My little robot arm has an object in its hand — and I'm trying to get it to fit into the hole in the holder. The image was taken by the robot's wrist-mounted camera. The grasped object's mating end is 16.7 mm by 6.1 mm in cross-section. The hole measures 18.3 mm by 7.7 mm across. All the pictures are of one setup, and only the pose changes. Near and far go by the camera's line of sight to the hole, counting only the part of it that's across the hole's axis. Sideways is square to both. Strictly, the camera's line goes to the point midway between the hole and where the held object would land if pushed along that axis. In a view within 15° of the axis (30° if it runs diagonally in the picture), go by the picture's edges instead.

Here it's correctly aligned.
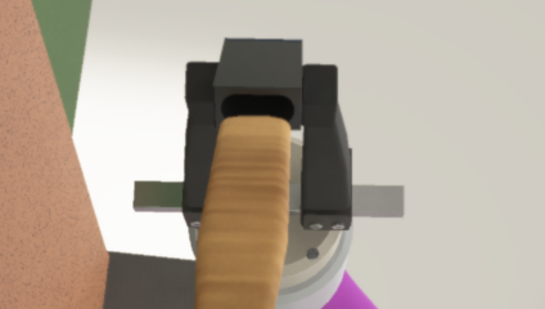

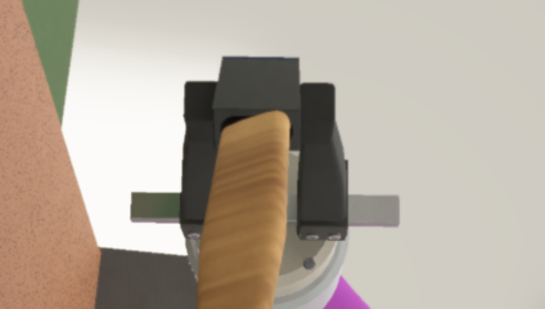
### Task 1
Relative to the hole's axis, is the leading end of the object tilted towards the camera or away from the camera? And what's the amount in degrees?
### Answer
1 degree away

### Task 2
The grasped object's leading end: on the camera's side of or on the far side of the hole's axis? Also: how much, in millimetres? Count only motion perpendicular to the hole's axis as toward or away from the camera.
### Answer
5.2 mm to the camera's side

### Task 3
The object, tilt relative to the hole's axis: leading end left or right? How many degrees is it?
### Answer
1 degree right

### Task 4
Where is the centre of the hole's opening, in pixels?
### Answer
(256, 130)

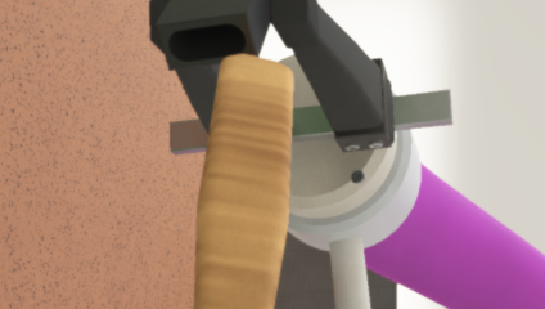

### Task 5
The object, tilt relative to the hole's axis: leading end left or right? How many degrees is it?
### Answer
6 degrees left

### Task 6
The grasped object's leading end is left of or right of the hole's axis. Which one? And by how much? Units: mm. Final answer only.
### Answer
12.4 mm right

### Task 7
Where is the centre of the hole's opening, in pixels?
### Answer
(206, 43)

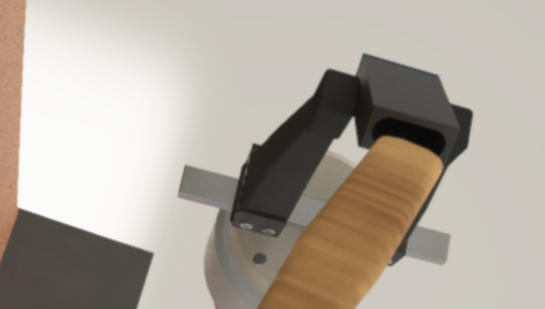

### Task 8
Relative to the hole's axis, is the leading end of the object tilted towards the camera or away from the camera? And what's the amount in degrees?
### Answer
9 degrees away

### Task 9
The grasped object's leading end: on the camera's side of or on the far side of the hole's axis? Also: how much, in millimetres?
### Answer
1.7 mm to the far side

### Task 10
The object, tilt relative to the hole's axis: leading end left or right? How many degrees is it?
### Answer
19 degrees right

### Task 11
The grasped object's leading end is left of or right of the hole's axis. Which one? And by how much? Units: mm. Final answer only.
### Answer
0.0 mm

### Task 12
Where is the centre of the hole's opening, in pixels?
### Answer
(408, 138)

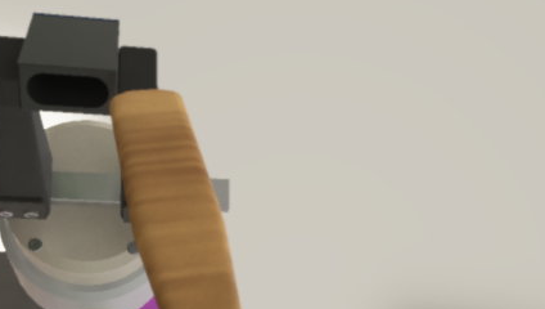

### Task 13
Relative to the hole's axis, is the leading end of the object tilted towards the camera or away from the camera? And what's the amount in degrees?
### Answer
3 degrees towards

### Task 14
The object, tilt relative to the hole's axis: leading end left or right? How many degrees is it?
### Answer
6 degrees left

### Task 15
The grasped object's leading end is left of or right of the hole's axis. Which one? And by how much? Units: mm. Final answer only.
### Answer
17.0 mm right

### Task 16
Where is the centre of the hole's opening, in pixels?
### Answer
(68, 90)

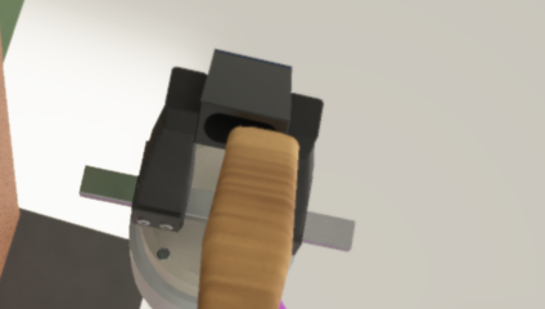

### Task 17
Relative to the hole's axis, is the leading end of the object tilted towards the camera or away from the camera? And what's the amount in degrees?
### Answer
2 degrees away

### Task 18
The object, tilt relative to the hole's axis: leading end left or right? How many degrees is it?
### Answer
1 degree right

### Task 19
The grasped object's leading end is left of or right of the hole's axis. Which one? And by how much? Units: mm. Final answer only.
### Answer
5.7 mm right

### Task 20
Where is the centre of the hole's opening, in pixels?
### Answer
(241, 132)

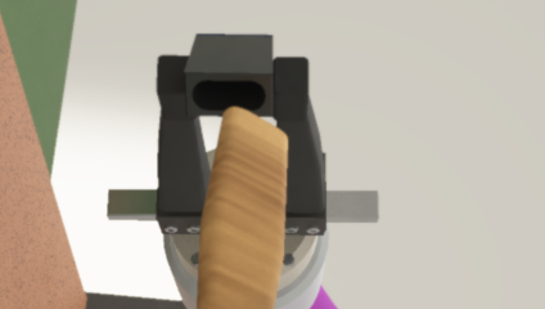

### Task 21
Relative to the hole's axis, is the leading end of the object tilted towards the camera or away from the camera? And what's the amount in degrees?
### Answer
3 degrees towards

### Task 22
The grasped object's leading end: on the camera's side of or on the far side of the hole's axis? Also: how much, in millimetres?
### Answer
2.2 mm to the far side

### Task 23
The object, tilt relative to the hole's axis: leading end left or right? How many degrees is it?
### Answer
1 degree right

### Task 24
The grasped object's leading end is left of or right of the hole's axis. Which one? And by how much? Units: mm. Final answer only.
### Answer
7.2 mm right

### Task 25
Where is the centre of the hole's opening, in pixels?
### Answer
(229, 95)

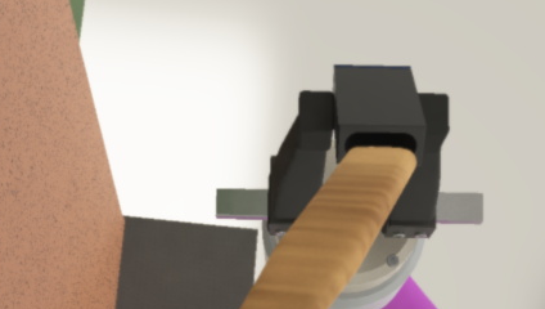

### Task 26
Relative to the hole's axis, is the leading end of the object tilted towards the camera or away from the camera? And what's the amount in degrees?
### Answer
10 degrees away

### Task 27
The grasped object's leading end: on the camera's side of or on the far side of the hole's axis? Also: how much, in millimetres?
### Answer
3.7 mm to the camera's side

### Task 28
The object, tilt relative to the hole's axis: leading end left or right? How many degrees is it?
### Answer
16 degrees right

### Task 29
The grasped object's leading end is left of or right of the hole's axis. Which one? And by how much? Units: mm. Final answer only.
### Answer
0.7 mm right

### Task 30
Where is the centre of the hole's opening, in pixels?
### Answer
(380, 146)
